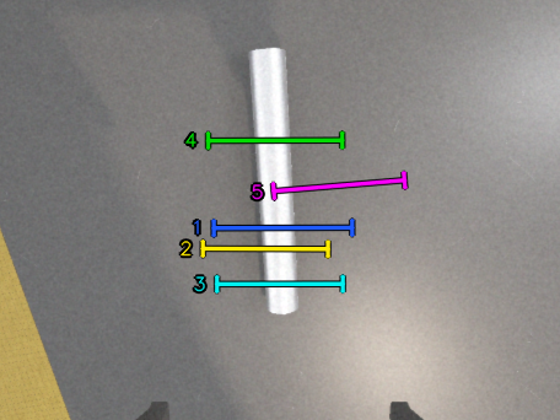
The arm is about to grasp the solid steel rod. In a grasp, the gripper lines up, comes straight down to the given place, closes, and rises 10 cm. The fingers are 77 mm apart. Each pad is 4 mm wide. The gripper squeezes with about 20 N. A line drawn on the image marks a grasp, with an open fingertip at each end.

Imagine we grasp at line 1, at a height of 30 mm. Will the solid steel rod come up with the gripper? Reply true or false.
false
